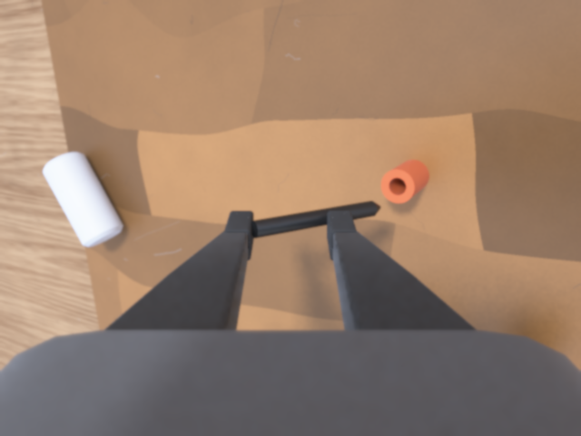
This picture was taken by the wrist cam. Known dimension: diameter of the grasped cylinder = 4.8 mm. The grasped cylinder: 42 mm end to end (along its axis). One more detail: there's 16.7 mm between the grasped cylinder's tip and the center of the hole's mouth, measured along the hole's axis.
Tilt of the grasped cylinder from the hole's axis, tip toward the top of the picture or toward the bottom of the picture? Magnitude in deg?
1 degree down
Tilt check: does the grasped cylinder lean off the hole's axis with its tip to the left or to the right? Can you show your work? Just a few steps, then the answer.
Tip at (379, 207)
30 mm back along its center line: (294, 222)
If it were straight, that would be at (337, 238)
The difference has a component of 51.8 px to the left
At about 3.39 px/mm, that's 51.8 / 3.39 = 15.3 mm
Its rear end leans asin(15.3 / 30) = 31° that way, so its tip points to the right
Answer: right
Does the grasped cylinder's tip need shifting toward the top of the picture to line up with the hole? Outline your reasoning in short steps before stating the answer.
Tip at (379, 207), hole at (397, 186)
Gap along the axis ≈ 16.7 mm
Pushed straight in, it lands at (397, 193)
Its miss has a component of 7.3 px toward the bottom of the picture
Scale that way ≈ 2.93 px/mm
Offset = 7.3 / 2.93 = 2.5 mm
Answer: yes
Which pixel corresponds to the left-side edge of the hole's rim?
(388, 185)
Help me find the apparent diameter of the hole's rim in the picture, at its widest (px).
18
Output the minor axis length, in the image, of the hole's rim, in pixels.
17
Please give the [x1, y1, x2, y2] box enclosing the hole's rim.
[388, 177, 406, 195]
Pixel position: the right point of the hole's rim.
(406, 187)
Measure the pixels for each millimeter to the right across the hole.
3.0
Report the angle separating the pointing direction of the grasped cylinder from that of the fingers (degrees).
61
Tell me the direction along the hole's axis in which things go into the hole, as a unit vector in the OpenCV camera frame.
[0.50, -0.28, 0.82]
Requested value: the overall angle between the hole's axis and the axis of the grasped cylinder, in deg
31
